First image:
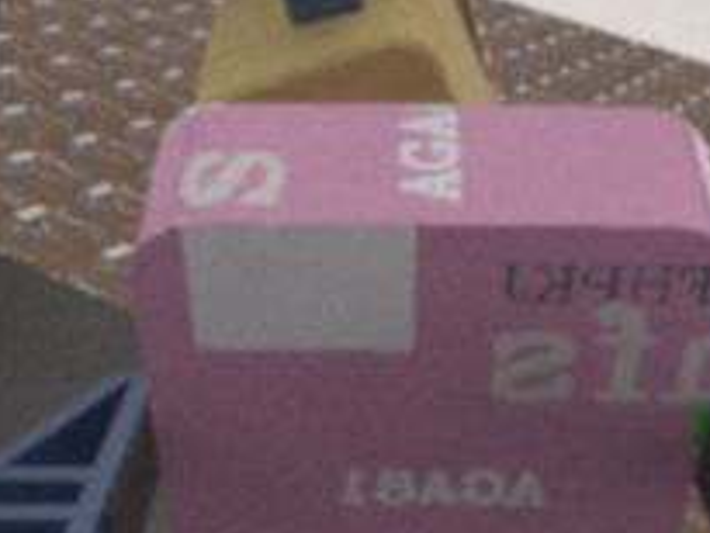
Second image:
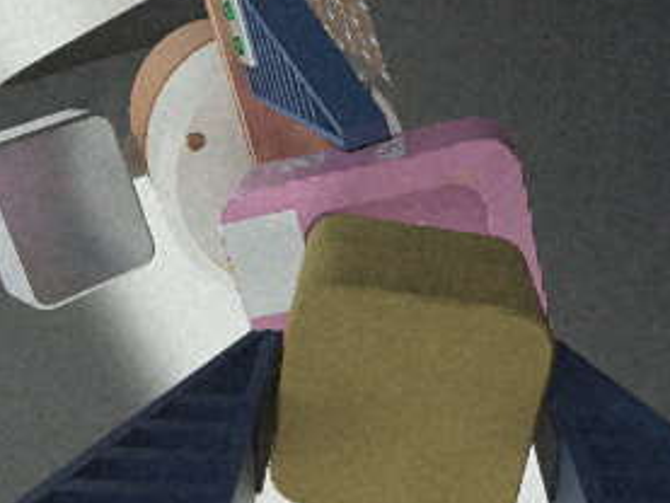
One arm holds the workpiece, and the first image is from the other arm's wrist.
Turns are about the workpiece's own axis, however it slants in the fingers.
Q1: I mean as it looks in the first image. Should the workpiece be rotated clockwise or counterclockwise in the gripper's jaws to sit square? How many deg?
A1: 7° clockwise
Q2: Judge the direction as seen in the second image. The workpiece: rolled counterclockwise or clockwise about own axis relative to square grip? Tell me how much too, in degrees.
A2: 7° clockwise
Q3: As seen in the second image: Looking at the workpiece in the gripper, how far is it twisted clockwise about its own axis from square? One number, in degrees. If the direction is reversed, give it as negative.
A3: 7
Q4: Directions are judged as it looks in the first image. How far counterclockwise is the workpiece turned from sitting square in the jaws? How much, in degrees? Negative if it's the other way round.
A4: 7
